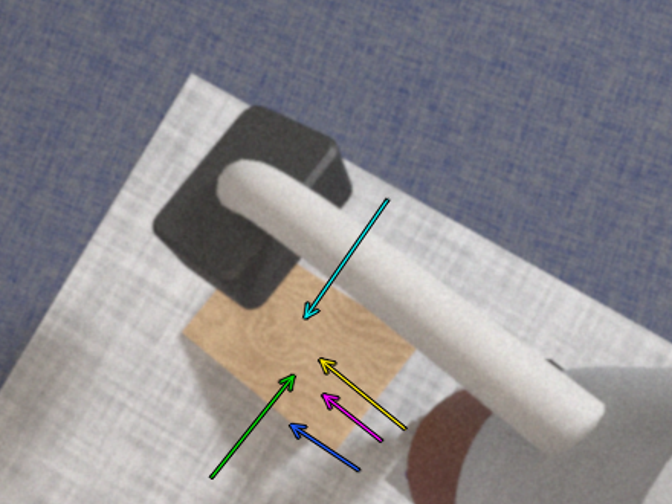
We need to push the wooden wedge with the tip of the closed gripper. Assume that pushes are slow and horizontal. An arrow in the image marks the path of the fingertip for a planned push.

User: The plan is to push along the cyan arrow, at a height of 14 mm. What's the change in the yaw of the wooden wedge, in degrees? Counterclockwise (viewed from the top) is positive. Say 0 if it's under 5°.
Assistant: 15
